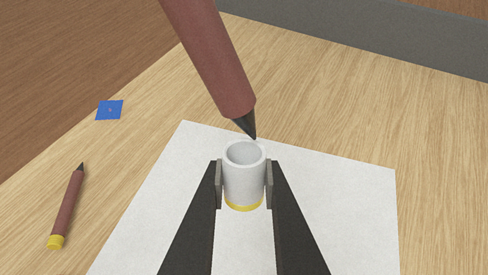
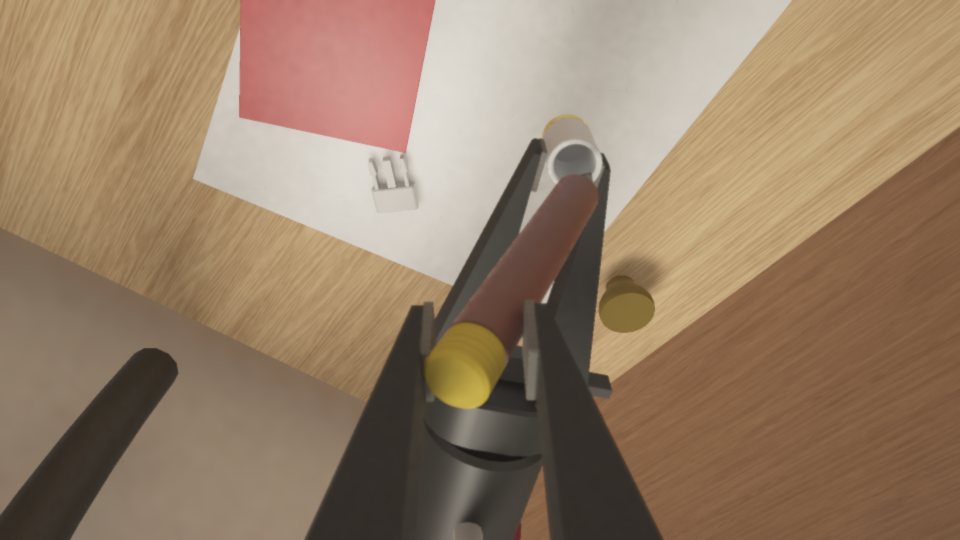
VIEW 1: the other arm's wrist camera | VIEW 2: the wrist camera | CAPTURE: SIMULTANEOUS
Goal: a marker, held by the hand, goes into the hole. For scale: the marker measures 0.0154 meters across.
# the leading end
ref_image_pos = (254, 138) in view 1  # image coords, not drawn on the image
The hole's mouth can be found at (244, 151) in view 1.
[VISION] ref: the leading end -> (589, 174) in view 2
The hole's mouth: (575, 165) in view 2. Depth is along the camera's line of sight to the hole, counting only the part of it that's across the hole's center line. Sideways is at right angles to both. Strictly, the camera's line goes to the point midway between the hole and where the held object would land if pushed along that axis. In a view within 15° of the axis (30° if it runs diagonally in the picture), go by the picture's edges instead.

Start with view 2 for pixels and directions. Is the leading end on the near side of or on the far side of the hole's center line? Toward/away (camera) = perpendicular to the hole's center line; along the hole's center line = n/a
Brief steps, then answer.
View 2: leading end at (589, 174), hole at (575, 165)
View 1: leading end at (254, 138), hole at (244, 151)
Let g be the gap along the axis, d the offset away from view 2's camera, and s the offset to the right in view 2
s ≈ 3.9 mm
In view 2 it looks 5.0 mm out along the axis: 0.39 g + 0.92 d - 0.02 s = 5.0
In view 1 it looks 5.5 mm out along the axis: 0.75 g - 0.54 d + 0.39 s = 5.5
Solving: g = 7.1 mm, d = 2.5 mm
So: Far side
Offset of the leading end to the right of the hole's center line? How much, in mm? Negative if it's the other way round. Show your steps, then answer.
Leading end at (589, 174), hole at (575, 165)
Gap along the axis ≈ 7.1 mm
Pushed straight in, it lands at (586, 167)
Its miss has a component of 10.6 px right
Scale that way ≈ 2.74 px/mm
Offset = 10.6 / 2.74 = 3.9 mm
So: 3.9
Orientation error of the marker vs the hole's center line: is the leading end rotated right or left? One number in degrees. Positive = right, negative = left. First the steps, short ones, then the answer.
Leading end at (589, 174)
50 mm back along its center line: (550, 234)
If it were straight, that would be at (614, 239)
The difference has a component of 57.8 px left
At about 3.4 px/mm, that's 57.8 / 3.4 = 17.0 mm
Its back end leans asin(17.0 / 50) = 20° that way, so its leading end points right
So: 20
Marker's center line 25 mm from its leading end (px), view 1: (233, 95)
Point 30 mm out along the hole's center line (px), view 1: (244, 93)
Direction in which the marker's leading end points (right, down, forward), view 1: [0.35, 0.67, 0.65]
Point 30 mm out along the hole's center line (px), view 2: (586, 198)
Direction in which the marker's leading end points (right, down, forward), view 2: [0.37, -0.48, 0.80]
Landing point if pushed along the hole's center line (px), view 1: (254, 151)
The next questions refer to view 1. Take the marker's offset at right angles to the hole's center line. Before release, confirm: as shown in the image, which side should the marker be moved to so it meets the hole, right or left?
Left
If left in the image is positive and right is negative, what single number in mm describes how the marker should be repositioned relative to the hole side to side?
+4.6 mm
